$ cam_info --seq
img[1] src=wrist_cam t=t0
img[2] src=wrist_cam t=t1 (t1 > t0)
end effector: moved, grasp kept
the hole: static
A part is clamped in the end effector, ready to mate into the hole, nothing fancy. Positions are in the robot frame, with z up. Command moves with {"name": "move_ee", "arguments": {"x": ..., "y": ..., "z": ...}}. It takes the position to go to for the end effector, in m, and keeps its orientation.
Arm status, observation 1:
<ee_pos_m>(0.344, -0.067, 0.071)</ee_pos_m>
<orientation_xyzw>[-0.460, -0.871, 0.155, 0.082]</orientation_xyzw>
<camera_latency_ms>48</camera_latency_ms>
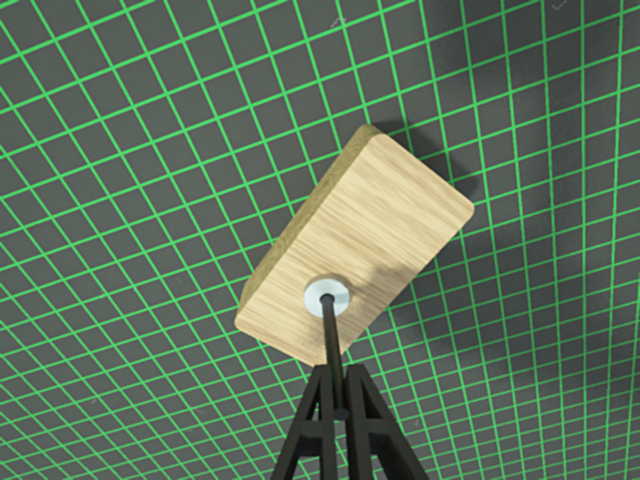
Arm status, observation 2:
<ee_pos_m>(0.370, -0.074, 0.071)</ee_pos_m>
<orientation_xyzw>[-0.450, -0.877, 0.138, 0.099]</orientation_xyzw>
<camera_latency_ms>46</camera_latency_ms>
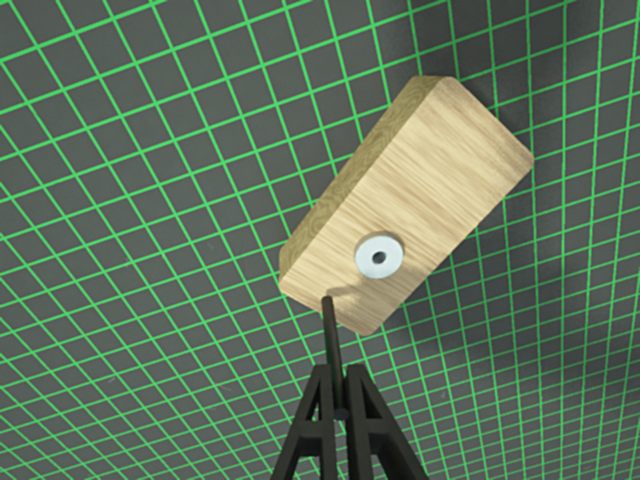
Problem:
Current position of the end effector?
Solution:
(0.370, -0.074, 0.071)
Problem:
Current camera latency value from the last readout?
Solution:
46 ms
